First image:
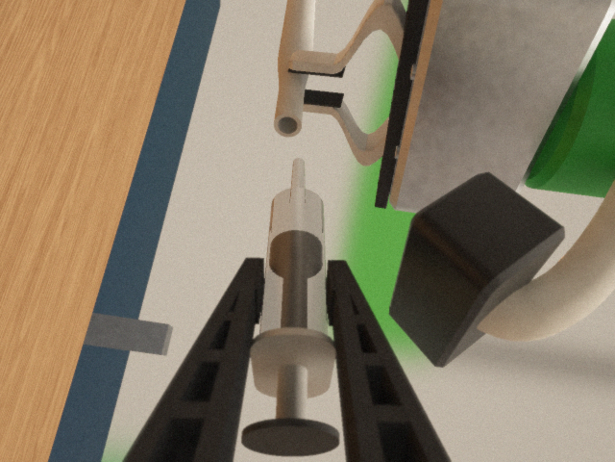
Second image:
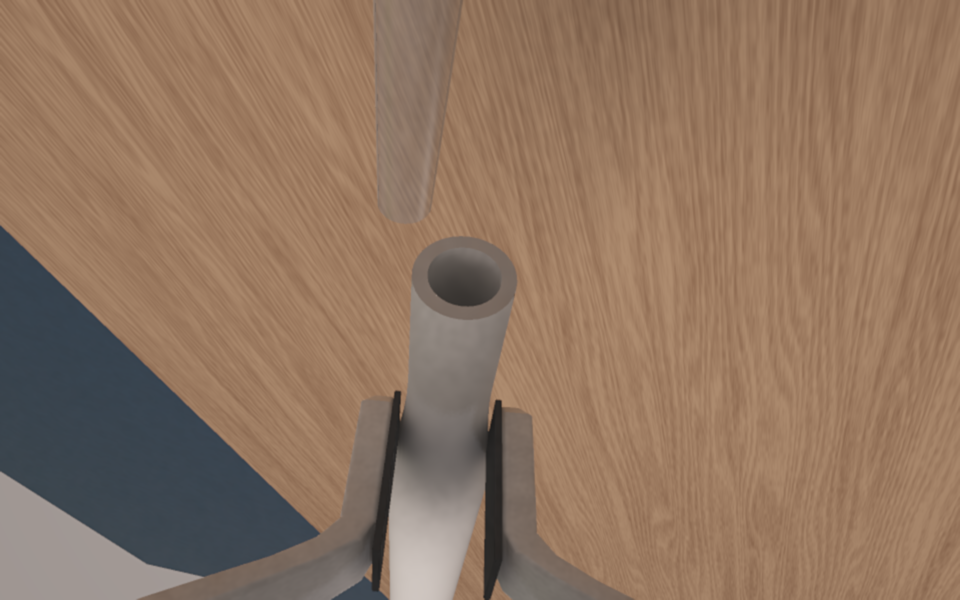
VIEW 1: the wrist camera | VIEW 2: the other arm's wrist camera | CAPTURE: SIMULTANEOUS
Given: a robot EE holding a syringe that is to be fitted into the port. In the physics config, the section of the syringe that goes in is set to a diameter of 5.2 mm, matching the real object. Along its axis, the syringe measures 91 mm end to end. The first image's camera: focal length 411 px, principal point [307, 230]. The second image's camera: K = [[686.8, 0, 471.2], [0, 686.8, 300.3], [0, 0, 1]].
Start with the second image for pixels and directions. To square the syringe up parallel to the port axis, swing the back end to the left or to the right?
left

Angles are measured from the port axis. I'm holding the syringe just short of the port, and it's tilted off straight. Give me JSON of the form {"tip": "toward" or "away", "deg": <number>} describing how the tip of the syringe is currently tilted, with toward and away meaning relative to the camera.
{"tip": "away", "deg": 2}

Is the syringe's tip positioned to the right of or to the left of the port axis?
left

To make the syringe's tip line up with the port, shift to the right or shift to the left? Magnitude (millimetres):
5.6 mm right

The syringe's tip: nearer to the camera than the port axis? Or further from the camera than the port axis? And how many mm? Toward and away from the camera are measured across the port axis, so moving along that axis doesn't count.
4.6 mm nearer

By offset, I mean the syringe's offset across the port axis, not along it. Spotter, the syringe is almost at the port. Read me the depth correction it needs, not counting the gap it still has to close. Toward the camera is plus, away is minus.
-4.6 mm
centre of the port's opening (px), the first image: [287, 125]
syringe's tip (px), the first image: [298, 162]
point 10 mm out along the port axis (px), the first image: [285, 142]
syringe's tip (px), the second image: [404, 203]
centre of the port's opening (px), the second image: [464, 276]
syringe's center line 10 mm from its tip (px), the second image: [411, 97]
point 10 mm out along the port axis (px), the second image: [474, 204]
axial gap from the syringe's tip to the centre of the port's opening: 14.2 mm
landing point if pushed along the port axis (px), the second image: [402, 310]
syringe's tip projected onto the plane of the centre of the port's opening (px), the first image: [300, 138]

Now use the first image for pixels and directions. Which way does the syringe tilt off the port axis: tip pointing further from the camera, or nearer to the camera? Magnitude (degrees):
2° further

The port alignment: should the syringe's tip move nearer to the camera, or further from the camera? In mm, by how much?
5.0 mm nearer

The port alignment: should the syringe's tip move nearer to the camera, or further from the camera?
nearer
